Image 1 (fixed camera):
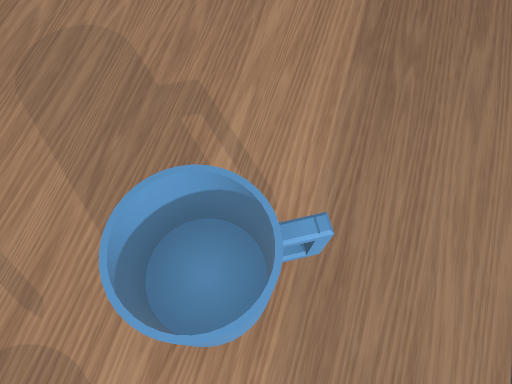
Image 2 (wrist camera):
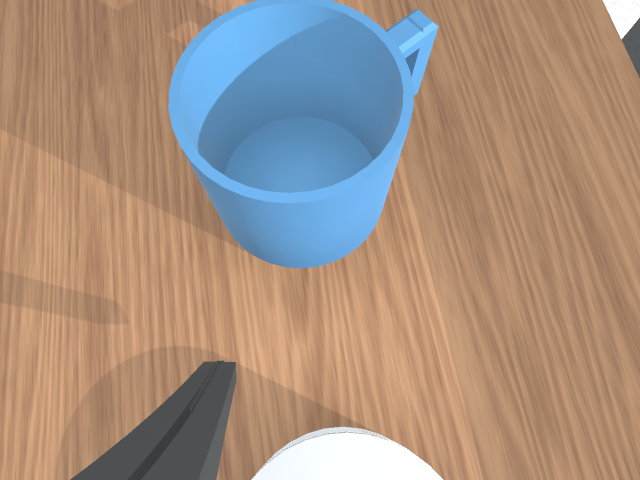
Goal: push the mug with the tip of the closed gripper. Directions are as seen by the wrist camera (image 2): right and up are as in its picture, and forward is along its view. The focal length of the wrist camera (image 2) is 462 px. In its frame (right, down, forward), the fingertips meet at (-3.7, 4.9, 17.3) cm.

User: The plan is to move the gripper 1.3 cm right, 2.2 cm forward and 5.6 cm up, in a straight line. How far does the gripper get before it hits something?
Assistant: About 4.8 cm

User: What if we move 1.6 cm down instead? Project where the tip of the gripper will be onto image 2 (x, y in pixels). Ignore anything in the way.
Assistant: (220, 412)

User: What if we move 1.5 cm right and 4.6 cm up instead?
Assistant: (261, 247)

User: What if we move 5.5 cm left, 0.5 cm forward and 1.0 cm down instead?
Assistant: (80, 392)

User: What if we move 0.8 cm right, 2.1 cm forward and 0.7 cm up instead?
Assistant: (251, 339)
